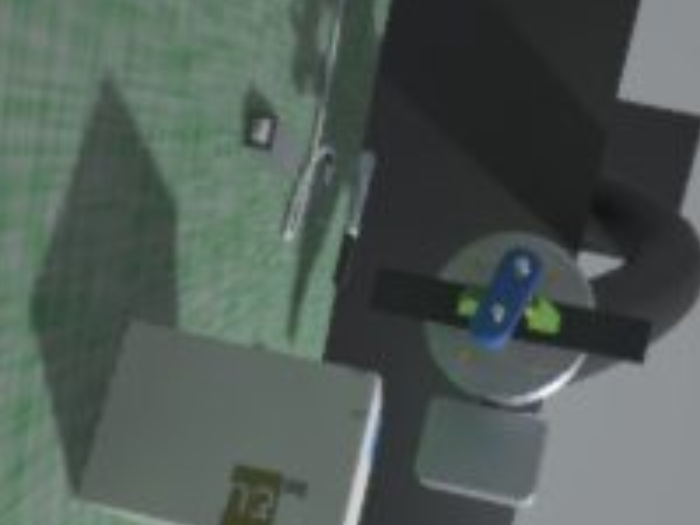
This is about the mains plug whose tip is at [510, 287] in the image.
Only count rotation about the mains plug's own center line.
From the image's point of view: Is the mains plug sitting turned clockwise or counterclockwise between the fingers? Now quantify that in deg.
Clockwise, 15 degrees
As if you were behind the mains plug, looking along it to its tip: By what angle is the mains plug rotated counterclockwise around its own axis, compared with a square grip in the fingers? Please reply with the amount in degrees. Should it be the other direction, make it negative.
15
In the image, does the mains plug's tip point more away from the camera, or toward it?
Toward
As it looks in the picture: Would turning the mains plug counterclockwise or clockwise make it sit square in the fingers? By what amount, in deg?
Counterclockwise, 15 degrees
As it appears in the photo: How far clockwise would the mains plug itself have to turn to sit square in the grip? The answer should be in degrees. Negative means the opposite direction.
-15
